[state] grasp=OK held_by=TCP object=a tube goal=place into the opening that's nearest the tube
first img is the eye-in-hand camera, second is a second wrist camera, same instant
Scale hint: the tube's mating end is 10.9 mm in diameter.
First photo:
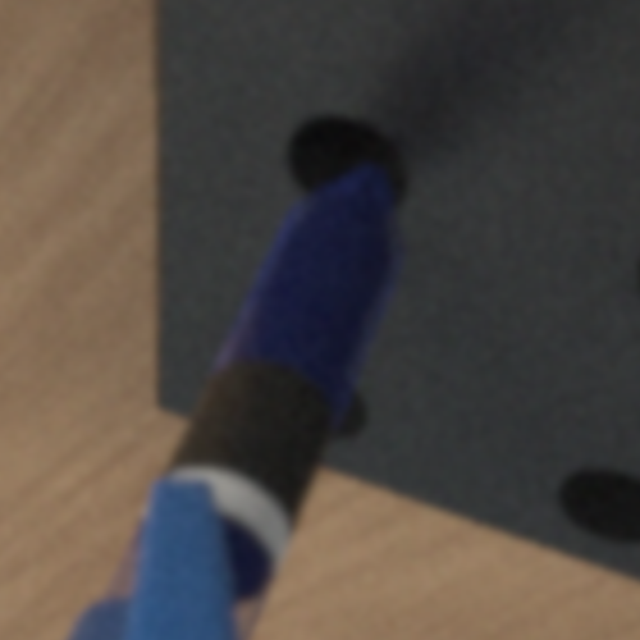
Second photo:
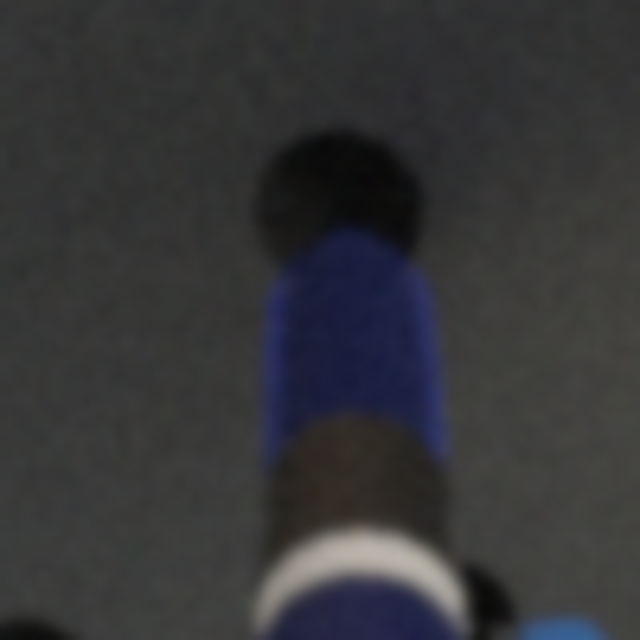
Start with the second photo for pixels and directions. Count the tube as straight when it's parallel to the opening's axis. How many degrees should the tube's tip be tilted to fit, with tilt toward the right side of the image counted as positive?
8°
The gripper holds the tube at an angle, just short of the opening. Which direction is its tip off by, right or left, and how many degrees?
Left, 8 degrees
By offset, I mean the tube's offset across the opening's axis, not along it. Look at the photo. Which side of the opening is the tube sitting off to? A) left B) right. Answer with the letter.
B
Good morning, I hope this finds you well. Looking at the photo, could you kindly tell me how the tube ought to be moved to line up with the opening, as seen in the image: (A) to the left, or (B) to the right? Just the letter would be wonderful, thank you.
A
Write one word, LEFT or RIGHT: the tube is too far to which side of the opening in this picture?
RIGHT
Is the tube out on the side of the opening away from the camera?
Yes
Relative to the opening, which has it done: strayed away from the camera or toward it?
away
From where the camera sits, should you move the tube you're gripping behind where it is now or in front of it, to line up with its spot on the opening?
In front
